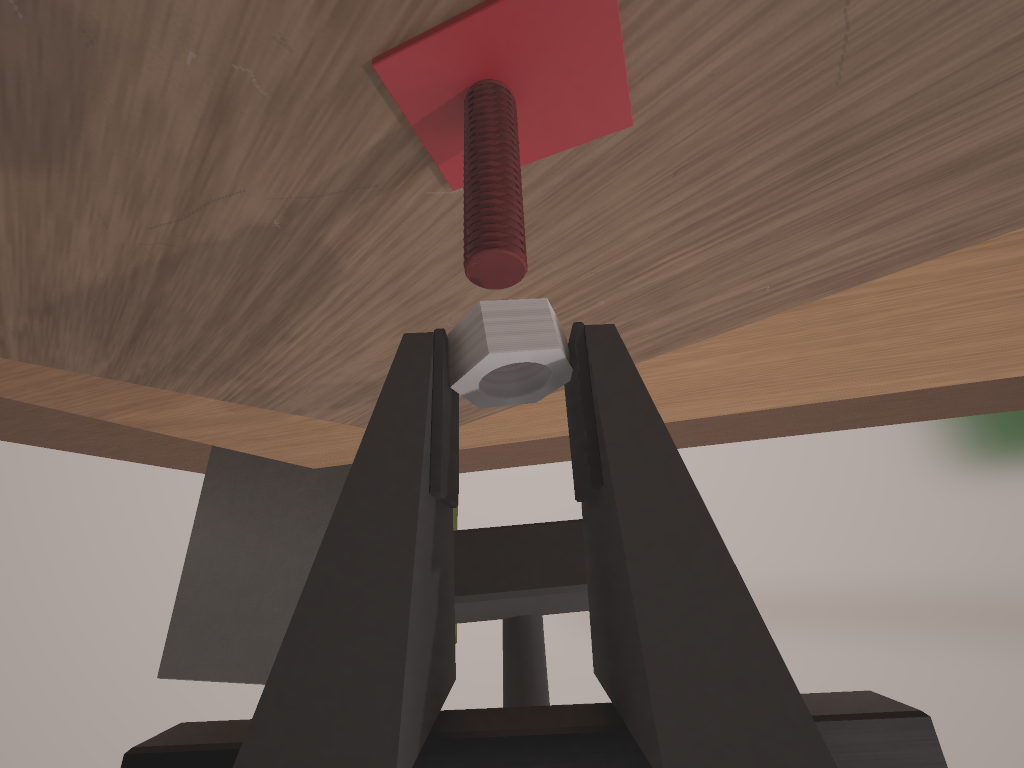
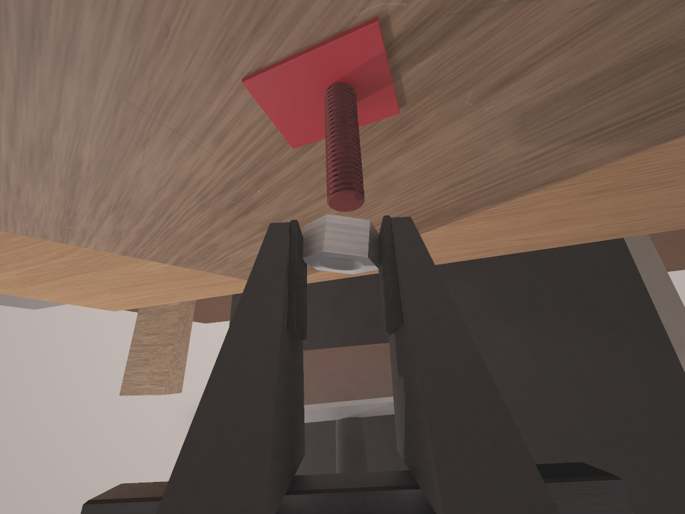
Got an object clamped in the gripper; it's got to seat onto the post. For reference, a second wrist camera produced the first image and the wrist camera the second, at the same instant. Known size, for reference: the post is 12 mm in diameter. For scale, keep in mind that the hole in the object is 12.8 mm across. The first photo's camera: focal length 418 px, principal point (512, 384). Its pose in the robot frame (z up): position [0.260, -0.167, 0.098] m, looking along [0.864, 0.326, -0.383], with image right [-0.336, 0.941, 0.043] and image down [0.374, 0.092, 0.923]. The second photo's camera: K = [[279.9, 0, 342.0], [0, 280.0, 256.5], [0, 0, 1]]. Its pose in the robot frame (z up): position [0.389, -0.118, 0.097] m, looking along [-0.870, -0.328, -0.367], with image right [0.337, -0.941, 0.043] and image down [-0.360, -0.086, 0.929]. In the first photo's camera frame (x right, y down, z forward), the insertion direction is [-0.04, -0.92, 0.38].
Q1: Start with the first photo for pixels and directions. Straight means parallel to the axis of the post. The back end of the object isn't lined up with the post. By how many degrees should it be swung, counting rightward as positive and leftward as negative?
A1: -7°
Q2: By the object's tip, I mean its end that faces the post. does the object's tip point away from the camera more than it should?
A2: yes
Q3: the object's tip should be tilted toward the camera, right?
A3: yes
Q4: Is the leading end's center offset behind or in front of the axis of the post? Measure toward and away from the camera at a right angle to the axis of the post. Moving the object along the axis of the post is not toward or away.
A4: Behind
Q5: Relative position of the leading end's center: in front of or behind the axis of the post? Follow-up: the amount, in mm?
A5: Behind, 3.1 mm
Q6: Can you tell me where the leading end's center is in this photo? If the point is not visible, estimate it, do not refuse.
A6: (505, 332)
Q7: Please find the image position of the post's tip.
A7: (495, 272)
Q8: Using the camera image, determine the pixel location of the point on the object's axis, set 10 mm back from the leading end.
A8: (515, 380)
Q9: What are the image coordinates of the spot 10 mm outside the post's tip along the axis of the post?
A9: (497, 318)
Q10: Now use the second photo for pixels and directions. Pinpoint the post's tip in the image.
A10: (346, 202)
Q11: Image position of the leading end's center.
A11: (343, 230)
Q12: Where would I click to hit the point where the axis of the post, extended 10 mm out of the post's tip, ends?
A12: (347, 231)
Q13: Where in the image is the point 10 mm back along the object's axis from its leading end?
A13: (339, 263)
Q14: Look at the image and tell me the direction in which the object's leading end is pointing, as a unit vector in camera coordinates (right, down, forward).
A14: [0.09, -0.95, 0.29]
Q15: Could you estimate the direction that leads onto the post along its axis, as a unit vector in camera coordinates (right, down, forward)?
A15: [-0.04, -0.93, 0.37]
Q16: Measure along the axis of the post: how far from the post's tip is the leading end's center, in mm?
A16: 11.0 mm
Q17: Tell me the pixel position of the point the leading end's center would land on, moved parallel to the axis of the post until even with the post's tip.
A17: (341, 197)
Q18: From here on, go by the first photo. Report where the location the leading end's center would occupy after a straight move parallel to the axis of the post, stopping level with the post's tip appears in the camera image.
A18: (503, 282)
